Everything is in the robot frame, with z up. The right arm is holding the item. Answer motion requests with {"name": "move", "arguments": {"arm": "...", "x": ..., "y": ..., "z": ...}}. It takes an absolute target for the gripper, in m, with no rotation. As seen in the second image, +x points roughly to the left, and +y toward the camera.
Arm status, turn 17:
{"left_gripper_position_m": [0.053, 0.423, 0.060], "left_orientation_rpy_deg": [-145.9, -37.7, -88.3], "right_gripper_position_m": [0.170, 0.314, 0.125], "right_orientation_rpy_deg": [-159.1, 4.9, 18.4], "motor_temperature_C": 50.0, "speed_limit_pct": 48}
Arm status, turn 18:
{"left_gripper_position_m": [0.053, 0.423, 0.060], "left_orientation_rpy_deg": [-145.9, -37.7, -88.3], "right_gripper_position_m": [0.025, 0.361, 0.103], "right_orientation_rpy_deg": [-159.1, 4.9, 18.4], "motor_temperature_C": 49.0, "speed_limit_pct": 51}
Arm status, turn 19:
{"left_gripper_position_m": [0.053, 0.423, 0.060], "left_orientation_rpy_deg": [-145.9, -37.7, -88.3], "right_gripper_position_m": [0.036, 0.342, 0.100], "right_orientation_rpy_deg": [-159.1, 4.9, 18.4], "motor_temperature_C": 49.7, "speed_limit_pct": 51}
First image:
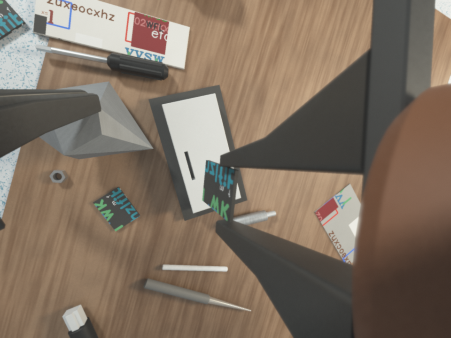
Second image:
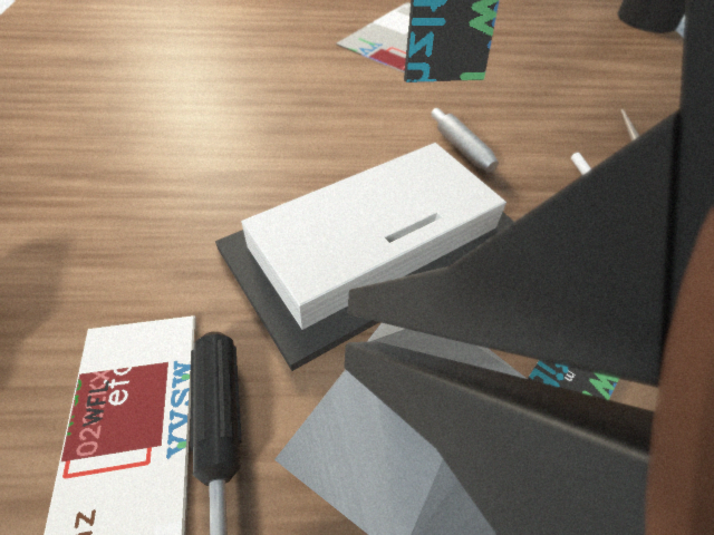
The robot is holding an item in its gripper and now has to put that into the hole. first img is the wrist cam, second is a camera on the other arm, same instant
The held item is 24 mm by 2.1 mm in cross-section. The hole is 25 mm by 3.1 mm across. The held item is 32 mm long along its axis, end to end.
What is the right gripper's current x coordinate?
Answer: 0.036

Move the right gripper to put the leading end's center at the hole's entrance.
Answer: {"name": "move", "arguments": {"arm": "right", "x": 0.037, "y": 0.348, "z": 0.045}}

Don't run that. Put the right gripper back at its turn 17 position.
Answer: {"name": "move", "arguments": {"arm": "right", "x": 0.170, "y": 0.314, "z": 0.125}}
